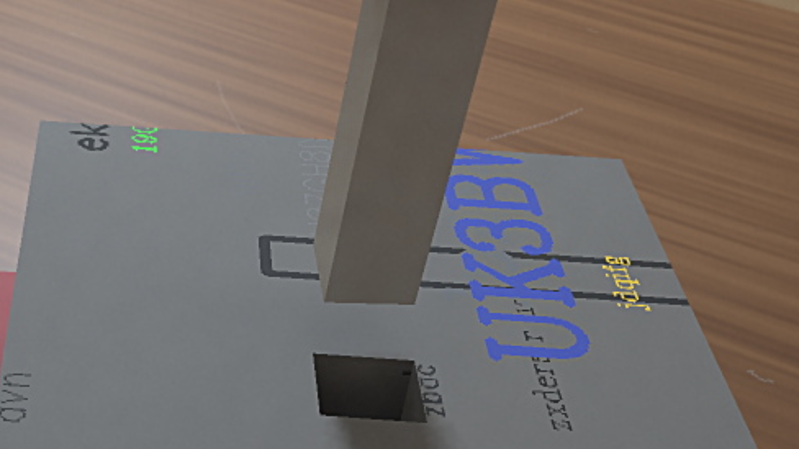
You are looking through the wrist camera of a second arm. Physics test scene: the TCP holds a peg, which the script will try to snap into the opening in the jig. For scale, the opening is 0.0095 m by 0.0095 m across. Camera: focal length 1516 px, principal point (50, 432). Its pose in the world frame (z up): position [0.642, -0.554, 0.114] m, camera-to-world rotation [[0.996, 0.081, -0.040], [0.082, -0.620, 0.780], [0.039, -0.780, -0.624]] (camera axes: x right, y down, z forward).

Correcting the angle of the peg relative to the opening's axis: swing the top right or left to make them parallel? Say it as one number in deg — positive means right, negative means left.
-2
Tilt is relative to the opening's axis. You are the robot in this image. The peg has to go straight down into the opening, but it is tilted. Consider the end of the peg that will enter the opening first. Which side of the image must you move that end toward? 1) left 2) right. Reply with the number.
2
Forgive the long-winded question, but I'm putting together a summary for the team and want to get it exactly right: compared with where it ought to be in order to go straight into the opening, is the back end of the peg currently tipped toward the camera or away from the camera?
Toward
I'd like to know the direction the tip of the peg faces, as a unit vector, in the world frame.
[0.00, 0.13, -0.99]
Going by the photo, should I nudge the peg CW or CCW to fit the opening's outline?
Nudge it 4° CW.
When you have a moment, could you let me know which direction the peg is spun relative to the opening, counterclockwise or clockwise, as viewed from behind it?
Counterclockwise
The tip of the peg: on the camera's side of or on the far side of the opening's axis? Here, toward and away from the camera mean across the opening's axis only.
far side
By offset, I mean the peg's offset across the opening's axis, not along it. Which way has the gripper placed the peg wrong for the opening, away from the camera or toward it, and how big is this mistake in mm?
Away from the camera, 9 mm.
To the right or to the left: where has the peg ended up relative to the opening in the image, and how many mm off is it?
To the left, 3 mm
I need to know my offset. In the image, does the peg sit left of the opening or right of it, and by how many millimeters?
Left of it, 3 mm
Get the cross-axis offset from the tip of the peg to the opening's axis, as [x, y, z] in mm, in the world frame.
[0.8, -9.3, 0.0]
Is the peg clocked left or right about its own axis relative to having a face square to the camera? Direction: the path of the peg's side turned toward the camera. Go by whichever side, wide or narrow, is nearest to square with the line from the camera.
right
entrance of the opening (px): (368, 387)
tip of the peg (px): (362, 274)
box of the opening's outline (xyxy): [312, 353, 427, 423]
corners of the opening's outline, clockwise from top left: (312, 353), (414, 360), (427, 423), (319, 415)
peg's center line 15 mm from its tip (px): (394, 139)
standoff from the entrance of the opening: 6 mm
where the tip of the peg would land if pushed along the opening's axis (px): (352, 328)
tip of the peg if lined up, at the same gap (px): (380, 331)
